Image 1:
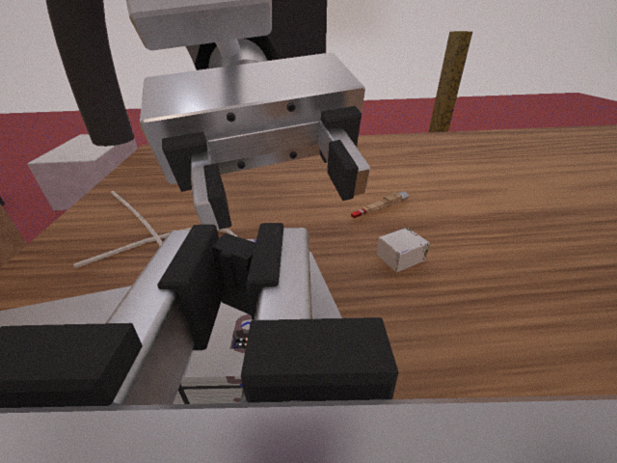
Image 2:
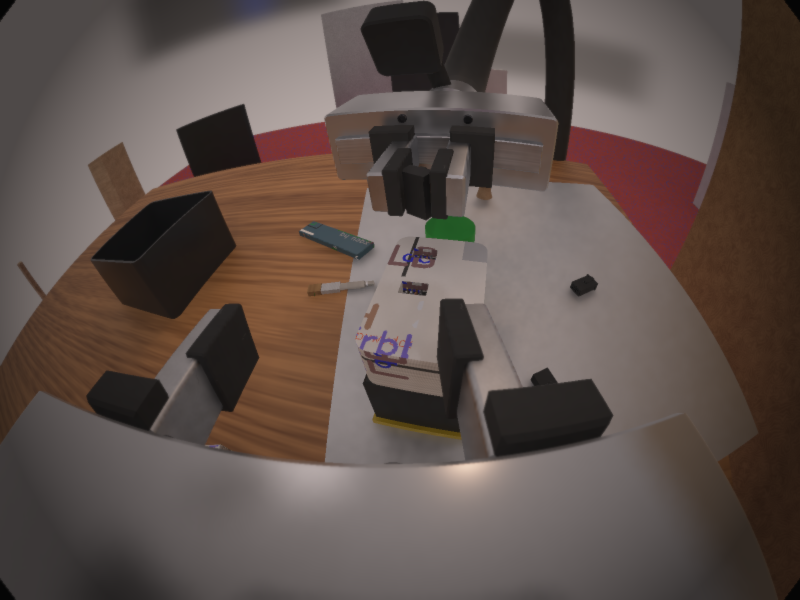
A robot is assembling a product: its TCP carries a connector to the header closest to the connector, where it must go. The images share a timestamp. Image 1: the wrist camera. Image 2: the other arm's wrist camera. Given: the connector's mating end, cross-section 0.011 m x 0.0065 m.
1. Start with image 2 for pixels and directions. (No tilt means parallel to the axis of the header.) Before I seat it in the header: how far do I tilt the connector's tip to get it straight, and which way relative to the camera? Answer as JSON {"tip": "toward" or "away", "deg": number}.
{"tip": "toward", "deg": 2}
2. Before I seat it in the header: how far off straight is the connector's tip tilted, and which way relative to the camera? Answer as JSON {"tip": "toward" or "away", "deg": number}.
{"tip": "away", "deg": 2}
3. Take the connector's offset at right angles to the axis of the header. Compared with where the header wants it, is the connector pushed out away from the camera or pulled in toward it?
Pushed out
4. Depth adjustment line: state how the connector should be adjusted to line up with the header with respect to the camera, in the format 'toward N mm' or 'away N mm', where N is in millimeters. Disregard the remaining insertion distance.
toward 2.1 mm
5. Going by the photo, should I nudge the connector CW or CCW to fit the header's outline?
Nudge it 28° CCW.
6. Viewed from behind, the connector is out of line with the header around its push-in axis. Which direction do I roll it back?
Counterclockwise
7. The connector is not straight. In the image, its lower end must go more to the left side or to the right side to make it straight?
left
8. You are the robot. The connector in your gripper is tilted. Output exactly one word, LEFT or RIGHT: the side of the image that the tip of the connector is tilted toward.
RIGHT
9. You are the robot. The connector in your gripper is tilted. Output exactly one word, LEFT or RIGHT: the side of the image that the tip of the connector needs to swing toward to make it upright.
LEFT
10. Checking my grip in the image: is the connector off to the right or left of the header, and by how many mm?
Left, 0.7 mm
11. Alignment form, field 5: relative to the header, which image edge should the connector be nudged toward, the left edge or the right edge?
Right edge
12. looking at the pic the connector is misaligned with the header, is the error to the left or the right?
to the left
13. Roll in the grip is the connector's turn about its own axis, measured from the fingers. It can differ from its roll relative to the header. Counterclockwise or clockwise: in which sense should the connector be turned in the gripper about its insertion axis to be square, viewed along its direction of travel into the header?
Counterclockwise
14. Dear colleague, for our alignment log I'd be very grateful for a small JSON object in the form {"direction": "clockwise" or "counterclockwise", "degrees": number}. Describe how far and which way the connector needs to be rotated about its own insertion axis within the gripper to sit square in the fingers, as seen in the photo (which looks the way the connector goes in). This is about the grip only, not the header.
{"direction": "counterclockwise", "degrees": 28}
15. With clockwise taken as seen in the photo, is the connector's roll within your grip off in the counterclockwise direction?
No
